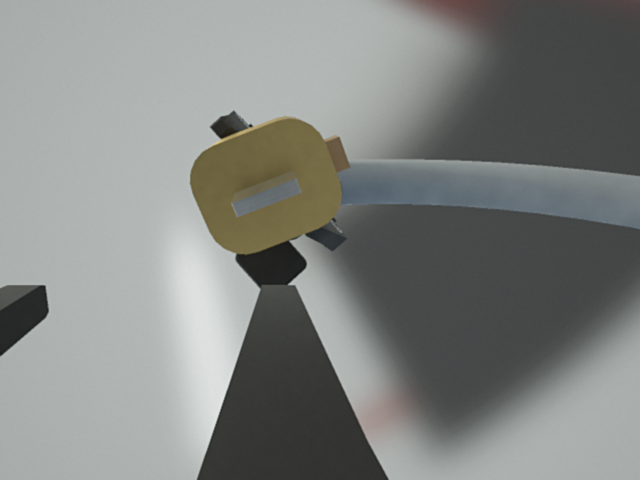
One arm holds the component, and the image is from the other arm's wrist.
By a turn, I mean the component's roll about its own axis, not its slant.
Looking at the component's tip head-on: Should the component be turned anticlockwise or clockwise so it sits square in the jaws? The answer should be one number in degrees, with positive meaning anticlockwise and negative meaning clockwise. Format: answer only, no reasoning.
21
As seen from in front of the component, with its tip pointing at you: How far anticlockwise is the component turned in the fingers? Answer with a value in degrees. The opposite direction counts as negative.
-21
